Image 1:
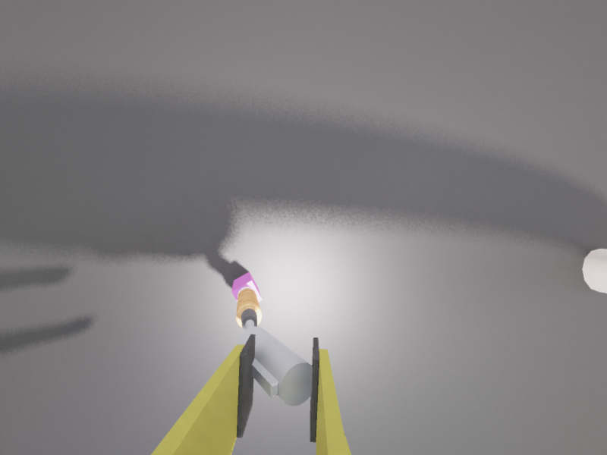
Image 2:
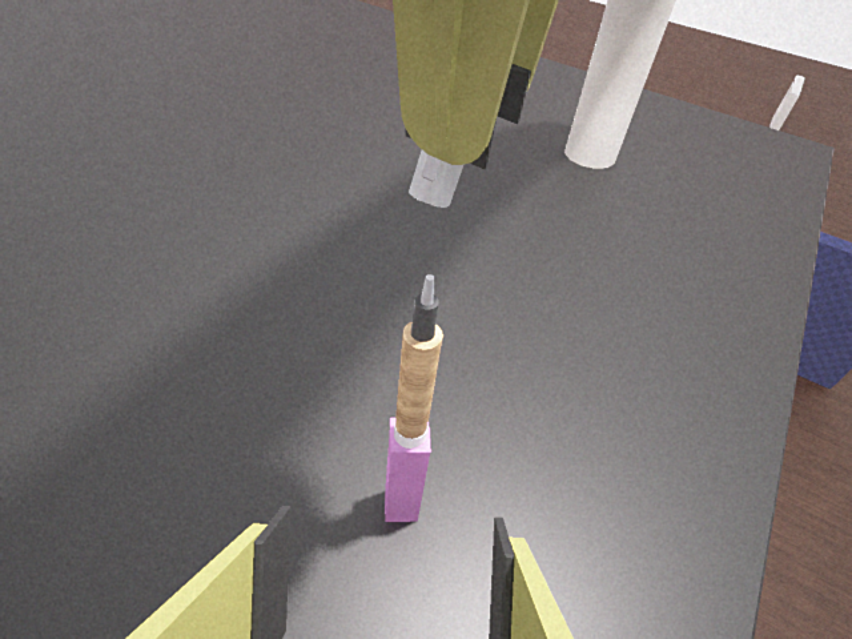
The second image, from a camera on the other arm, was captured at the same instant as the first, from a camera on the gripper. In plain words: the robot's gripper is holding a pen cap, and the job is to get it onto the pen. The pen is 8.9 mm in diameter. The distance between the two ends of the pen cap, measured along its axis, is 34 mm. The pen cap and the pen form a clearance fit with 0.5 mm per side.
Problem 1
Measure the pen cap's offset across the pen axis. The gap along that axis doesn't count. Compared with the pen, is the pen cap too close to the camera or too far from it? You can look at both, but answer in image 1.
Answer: Too close

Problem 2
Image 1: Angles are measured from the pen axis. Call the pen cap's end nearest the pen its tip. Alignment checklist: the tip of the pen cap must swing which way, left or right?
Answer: right

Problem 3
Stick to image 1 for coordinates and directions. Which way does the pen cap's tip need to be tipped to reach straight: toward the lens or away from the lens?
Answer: Away from the lens, by 7°.
